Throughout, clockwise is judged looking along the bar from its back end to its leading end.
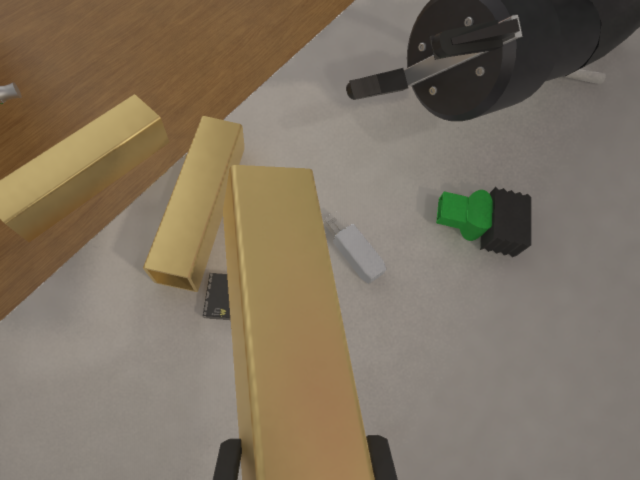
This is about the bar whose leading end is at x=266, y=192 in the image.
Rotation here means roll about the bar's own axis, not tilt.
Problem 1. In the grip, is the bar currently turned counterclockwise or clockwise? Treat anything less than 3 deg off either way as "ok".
Clockwise

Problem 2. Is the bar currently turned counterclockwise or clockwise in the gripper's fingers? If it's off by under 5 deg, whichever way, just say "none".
Clockwise
